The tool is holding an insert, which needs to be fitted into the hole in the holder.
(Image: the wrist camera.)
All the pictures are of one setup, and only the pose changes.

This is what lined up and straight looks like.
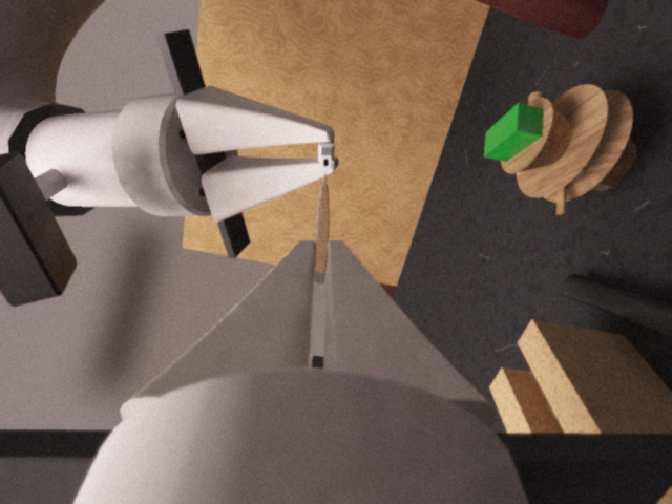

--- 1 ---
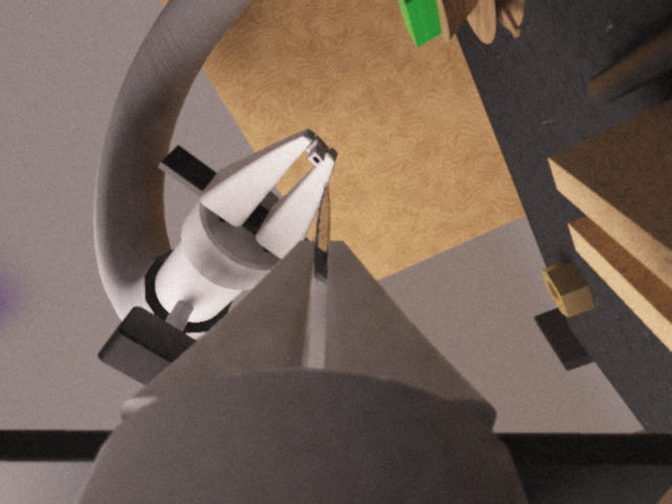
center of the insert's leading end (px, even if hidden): [326, 184]
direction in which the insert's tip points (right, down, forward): [0.01, -0.50, 0.87]

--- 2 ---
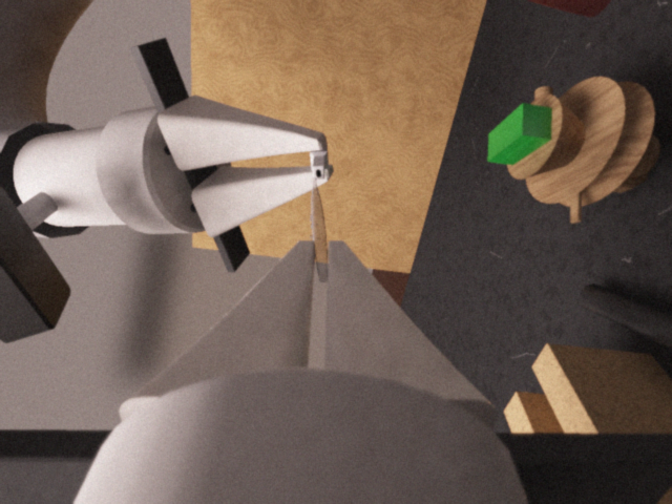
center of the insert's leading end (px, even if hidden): [314, 180]
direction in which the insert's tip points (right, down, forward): [-0.08, -0.53, 0.85]

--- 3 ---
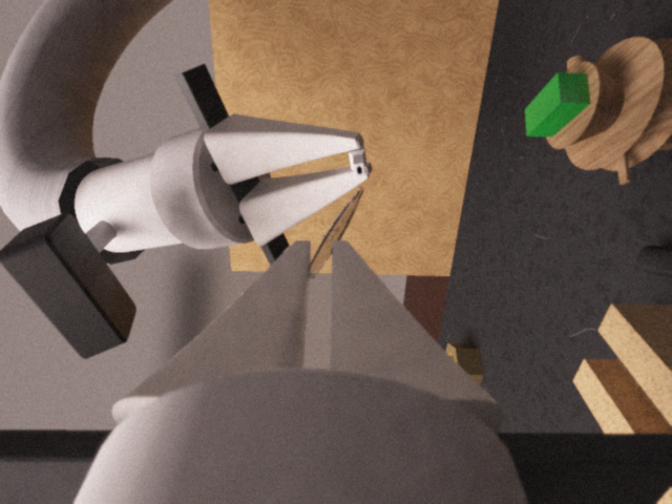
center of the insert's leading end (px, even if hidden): [362, 189]
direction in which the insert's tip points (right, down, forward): [0.26, -0.46, 0.85]

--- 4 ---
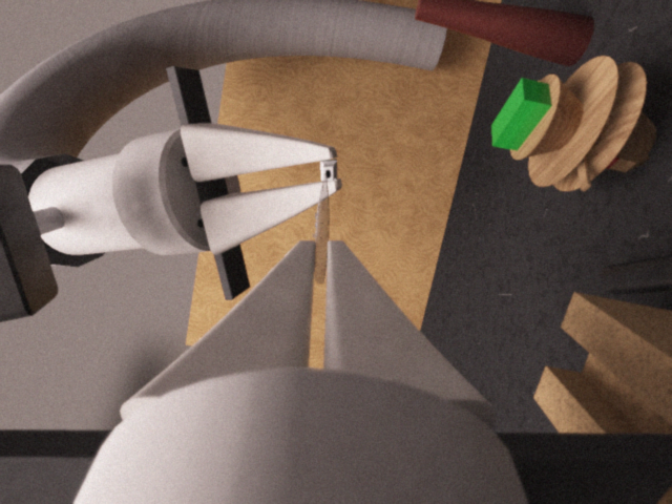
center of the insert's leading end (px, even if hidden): [325, 176]
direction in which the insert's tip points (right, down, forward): [0.00, -0.55, 0.83]

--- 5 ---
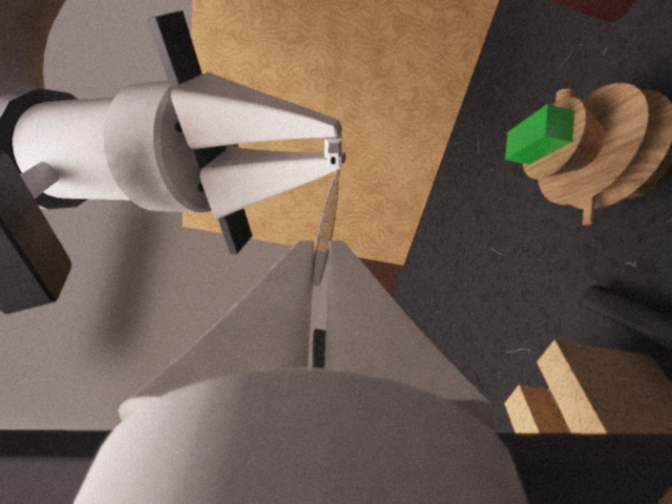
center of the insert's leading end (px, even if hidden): [338, 170]
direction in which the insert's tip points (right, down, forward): [0.09, -0.59, 0.80]
